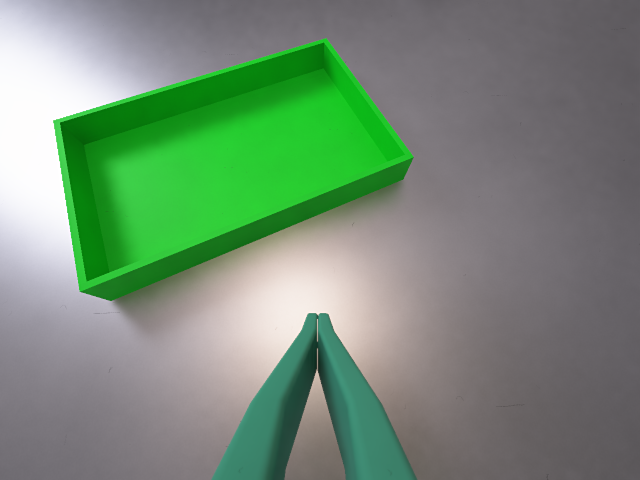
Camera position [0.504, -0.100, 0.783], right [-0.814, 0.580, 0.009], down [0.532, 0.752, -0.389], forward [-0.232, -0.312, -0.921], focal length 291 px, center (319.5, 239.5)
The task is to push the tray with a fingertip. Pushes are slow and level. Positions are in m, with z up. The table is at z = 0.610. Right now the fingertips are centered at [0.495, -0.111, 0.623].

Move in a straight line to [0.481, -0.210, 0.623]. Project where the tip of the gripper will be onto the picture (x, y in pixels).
[247, 188]

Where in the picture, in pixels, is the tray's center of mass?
[236, 156]

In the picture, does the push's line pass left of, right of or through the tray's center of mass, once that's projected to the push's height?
Through it

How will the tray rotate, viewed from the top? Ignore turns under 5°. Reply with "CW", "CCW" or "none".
none
